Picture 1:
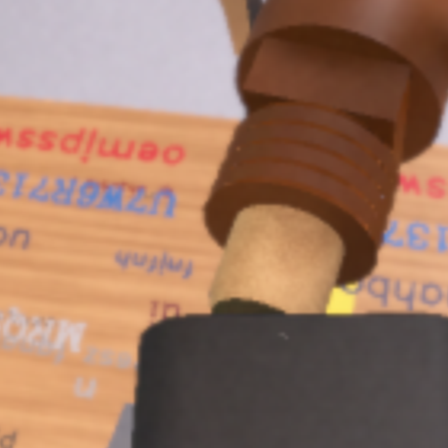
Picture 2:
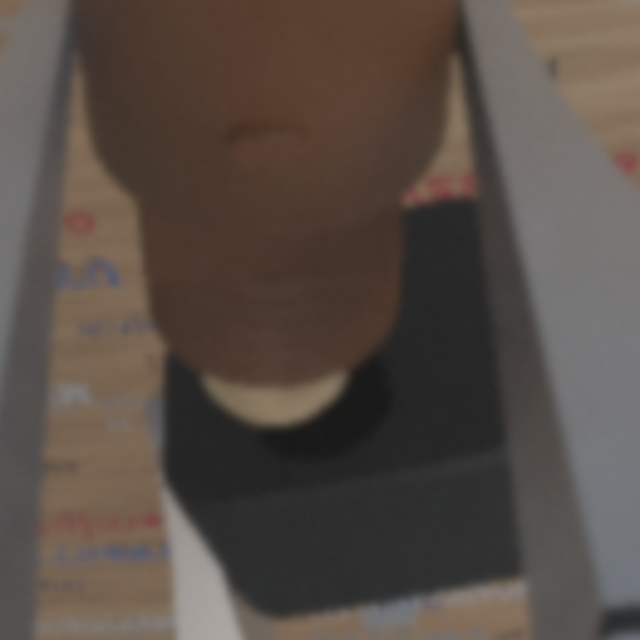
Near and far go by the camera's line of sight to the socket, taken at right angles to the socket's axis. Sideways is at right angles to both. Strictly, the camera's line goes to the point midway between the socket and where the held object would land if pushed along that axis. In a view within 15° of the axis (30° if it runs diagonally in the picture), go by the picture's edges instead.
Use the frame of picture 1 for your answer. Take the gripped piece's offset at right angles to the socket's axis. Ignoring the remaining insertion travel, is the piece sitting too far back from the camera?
Yes.
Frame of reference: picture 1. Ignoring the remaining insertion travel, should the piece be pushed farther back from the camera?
No.
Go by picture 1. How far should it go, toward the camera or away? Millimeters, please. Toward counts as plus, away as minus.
+1 mm
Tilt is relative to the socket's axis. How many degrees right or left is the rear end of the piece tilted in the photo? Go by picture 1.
16° right.
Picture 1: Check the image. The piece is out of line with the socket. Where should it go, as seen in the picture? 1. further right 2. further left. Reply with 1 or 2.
1
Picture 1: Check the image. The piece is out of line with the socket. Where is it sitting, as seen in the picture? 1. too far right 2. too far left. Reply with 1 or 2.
2
